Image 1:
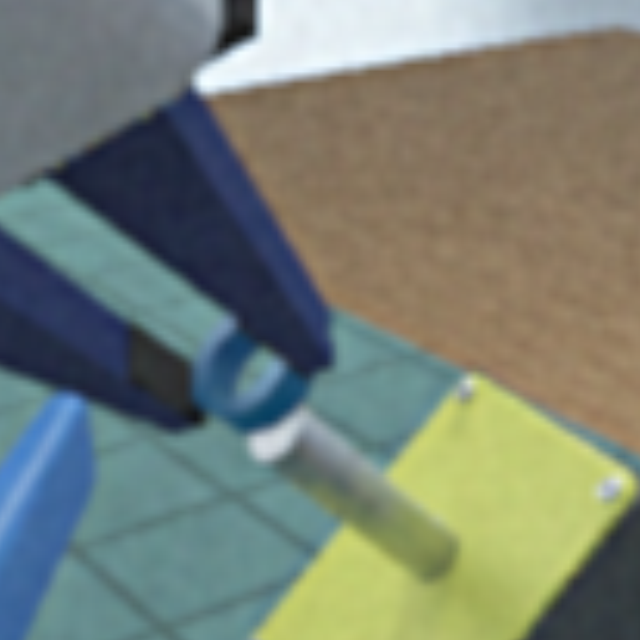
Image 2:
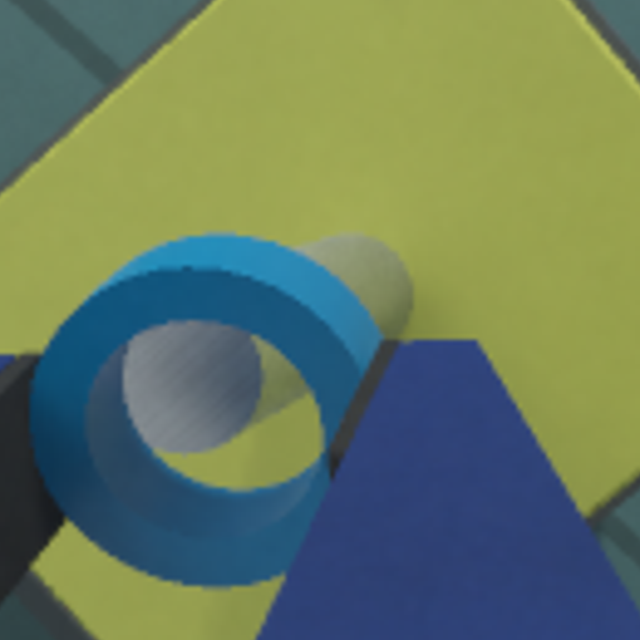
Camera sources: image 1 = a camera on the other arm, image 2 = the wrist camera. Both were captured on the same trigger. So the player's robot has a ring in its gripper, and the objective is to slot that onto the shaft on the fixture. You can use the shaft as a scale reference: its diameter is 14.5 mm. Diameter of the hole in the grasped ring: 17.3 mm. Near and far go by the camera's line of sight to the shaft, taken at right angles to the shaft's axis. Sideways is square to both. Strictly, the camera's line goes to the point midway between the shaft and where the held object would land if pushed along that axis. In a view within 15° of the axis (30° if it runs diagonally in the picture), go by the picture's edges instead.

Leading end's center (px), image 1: [269, 380]
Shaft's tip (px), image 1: [276, 430]
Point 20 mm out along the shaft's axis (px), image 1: [213, 380]
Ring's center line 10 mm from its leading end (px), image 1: [240, 358]
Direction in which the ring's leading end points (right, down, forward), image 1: [0.49, 0.39, 0.78]
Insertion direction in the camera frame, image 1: [0.58, 0.50, 0.65]
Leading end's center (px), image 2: [234, 388]
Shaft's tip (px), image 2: [179, 372]
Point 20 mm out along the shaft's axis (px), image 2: [86, 414]
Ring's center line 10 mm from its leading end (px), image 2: [204, 432]
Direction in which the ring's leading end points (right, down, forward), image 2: [-0.05, -0.33, 0.94]
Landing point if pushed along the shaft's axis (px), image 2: [282, 363]
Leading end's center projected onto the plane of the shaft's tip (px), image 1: [308, 412]

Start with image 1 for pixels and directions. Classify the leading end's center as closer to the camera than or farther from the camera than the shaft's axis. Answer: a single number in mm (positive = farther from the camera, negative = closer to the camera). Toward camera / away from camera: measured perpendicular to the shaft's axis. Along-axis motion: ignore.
-5.3

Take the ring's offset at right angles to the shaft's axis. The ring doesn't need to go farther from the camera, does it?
Yes, it does.

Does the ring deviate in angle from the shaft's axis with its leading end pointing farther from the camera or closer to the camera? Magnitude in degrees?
10° farther

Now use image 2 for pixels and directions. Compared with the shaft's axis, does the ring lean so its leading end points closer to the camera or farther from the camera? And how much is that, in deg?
1° farther

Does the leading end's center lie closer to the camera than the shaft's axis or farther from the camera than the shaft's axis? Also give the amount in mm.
8.5 mm closer

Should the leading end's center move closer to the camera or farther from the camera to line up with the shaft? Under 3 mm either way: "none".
Farther
